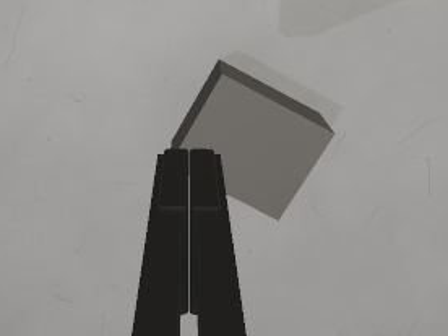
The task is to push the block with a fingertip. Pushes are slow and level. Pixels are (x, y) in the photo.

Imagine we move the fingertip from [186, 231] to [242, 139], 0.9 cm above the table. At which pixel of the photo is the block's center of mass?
[247, 137]

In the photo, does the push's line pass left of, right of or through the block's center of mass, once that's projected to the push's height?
Through it

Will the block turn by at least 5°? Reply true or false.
false
